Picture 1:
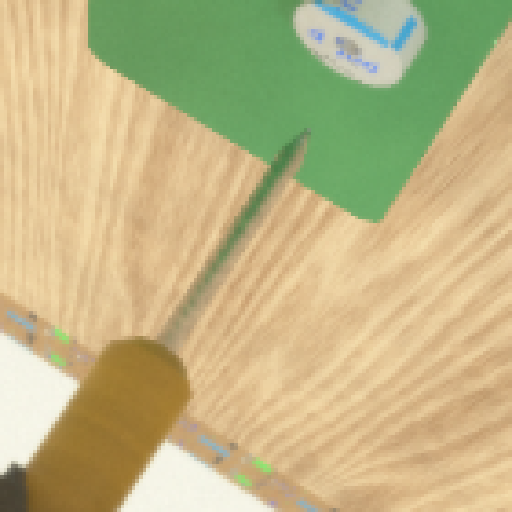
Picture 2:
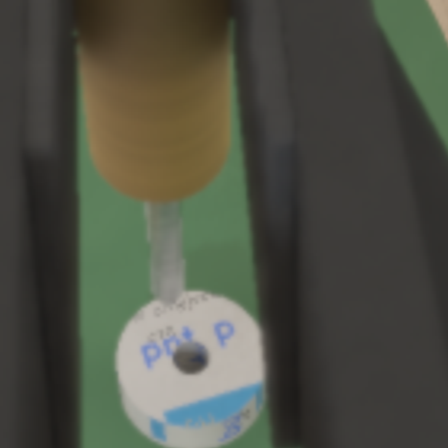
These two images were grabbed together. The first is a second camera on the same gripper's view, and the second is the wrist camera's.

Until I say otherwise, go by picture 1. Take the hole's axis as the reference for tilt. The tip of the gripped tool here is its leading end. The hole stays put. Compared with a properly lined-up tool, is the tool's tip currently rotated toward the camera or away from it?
The tip is rotated 6° away from the camera.
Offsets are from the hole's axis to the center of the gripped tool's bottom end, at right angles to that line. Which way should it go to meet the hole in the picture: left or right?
Left
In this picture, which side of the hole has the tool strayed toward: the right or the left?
It has strayed toward the right.
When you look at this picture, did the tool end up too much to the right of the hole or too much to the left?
right
